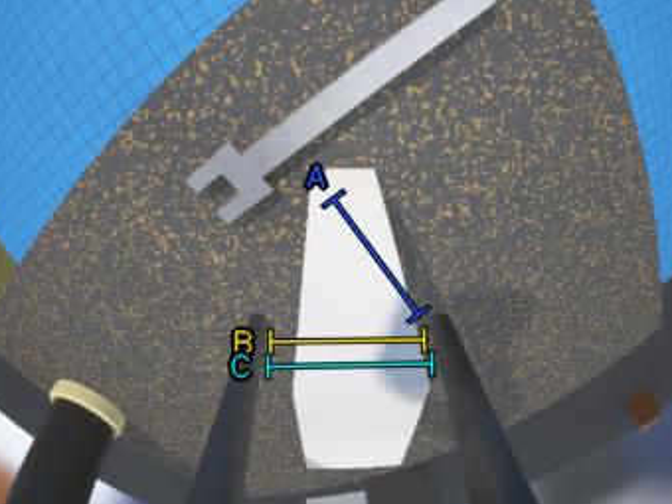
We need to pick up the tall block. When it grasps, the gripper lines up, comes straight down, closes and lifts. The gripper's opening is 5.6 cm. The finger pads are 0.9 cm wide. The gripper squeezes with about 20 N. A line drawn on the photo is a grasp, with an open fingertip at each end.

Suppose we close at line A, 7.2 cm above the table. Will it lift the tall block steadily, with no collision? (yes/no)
no
